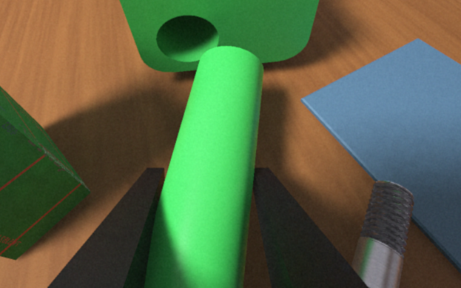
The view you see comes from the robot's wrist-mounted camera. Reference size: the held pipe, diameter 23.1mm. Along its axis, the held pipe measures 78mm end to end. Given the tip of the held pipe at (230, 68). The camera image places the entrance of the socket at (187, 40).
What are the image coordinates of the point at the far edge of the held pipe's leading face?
(231, 87)
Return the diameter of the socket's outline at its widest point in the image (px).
62 px
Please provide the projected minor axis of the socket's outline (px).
46 px
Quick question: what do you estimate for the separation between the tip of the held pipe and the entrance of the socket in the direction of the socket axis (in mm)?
12.7 mm
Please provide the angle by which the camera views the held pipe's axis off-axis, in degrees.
51°
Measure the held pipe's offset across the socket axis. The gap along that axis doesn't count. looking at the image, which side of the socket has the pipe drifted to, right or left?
right
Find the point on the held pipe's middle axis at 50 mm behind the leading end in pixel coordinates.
(201, 224)
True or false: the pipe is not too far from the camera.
False
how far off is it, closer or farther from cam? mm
farther, 4.2 mm
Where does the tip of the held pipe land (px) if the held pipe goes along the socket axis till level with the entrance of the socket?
(226, 44)
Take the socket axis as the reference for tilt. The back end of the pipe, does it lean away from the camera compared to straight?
Yes
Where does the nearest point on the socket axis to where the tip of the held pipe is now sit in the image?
(188, 65)
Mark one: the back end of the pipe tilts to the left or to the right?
left
